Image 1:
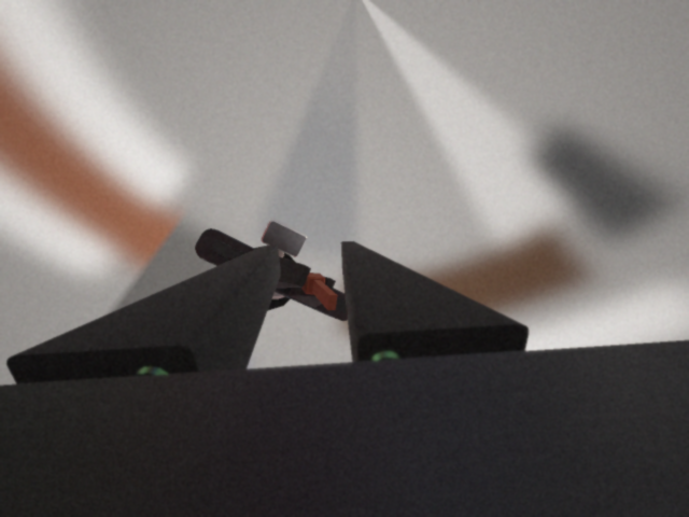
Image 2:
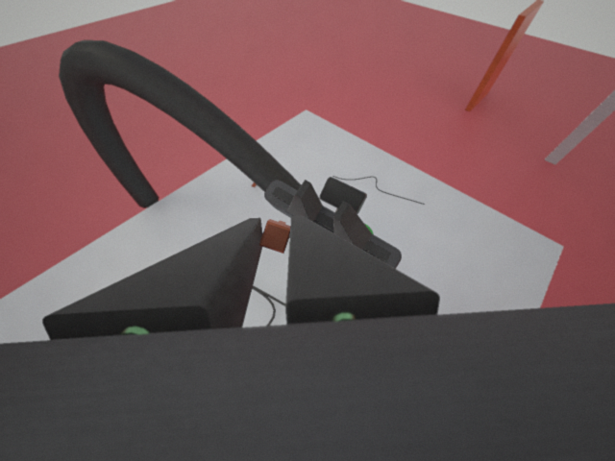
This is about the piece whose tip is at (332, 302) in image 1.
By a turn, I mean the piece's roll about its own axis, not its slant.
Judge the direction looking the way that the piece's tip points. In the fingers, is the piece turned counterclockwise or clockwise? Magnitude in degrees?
clockwise, 22°

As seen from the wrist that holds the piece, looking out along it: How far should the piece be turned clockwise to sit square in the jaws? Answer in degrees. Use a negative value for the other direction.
-22
